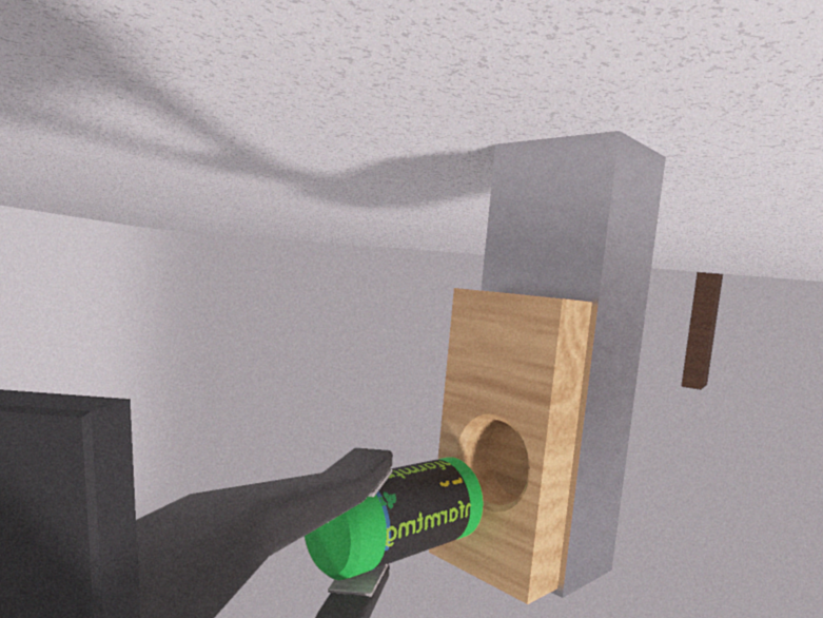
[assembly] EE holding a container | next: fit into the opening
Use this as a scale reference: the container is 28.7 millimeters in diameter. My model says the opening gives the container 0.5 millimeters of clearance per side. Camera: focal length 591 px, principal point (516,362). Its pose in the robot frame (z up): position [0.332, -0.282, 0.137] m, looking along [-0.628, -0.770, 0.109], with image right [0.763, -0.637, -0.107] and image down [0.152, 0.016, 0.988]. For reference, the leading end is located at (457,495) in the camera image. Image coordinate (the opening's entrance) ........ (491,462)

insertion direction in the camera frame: [0.64, -0.02, 0.77]
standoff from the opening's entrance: 1.2 mm
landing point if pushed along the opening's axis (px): (460,495)
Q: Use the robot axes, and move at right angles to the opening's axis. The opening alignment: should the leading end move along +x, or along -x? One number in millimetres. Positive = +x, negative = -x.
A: 13.3
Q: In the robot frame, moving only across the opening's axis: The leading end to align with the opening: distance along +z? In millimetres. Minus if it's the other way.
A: -15.7
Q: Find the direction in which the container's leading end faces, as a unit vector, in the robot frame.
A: [0.00, -1.00, -0.01]
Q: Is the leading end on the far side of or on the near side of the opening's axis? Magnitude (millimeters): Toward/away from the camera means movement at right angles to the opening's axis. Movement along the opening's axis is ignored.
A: 18.8 mm to the far side
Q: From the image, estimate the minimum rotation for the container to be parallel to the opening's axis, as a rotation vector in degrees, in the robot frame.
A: [0, 0, 0]
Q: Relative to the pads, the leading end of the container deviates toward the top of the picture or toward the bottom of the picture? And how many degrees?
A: 4 deg down
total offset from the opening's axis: 20.6 mm
